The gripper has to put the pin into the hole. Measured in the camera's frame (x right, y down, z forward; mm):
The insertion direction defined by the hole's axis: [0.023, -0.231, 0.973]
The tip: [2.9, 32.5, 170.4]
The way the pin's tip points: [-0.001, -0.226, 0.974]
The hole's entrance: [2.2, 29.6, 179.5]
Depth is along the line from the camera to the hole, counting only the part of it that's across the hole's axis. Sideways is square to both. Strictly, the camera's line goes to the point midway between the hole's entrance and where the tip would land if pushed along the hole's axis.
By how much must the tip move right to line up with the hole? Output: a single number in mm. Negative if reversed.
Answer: -1

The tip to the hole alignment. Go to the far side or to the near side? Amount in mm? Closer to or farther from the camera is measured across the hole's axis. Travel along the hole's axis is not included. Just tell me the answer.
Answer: 1 mm to the near side

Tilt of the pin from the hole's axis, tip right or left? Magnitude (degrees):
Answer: 1.4 deg left
